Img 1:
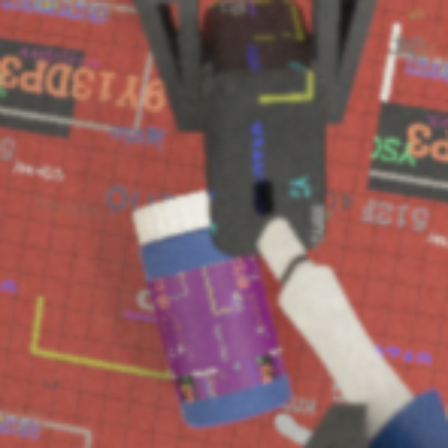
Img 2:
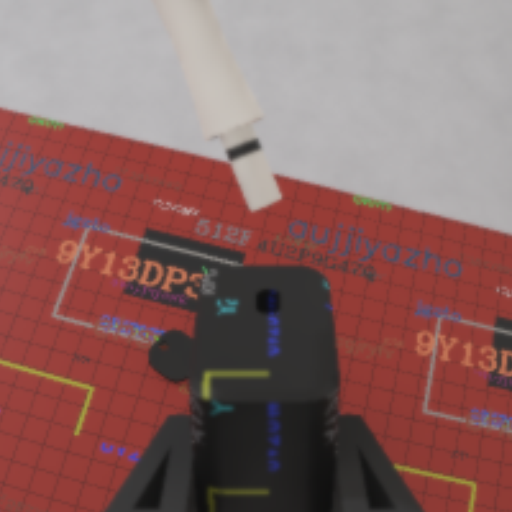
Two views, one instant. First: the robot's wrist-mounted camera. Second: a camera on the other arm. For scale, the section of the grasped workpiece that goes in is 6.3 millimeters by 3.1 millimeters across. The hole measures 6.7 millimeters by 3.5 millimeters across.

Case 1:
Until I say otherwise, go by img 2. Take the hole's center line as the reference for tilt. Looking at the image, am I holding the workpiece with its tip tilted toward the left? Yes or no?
No
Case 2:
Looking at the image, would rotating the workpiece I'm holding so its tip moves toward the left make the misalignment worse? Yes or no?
No
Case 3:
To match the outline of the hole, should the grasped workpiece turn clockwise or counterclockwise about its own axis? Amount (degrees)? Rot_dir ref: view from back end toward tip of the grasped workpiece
22.5° counterclockwise
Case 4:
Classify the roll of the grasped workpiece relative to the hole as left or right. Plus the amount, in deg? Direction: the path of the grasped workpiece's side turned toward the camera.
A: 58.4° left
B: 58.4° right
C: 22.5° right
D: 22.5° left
D
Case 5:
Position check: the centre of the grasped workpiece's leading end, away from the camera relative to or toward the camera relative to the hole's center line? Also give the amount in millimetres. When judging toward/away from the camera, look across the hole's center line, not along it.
3 mm toward
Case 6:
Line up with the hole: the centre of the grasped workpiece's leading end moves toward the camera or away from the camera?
away
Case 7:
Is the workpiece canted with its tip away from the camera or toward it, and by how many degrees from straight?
Tip toward the camera, 23.6°
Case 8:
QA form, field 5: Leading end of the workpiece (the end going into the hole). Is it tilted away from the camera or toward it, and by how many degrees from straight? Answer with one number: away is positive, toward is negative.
-23.6°
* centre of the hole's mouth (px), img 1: (263, 197)
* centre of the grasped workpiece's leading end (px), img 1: (271, 233)
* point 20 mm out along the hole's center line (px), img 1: (271, 259)
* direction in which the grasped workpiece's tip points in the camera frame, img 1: [-0.55, -0.69, 0.47]
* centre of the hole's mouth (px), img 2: (268, 301)
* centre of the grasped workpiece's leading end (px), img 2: (266, 204)
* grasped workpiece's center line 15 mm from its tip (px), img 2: (223, 100)
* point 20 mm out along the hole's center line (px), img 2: (268, 175)
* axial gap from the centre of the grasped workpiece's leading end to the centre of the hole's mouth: 17 mm
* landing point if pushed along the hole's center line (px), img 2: (266, 311)
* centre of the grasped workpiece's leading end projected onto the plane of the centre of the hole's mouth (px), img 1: (264, 182)
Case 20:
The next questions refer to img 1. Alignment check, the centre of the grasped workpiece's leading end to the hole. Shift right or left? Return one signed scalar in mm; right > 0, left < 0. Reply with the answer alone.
0
